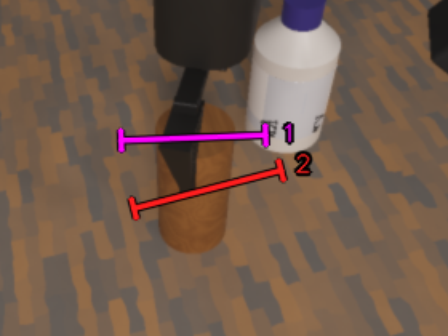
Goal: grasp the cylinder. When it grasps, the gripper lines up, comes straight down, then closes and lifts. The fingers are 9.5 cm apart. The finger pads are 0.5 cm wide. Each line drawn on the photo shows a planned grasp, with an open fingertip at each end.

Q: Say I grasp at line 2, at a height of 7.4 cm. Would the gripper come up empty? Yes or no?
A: Yes
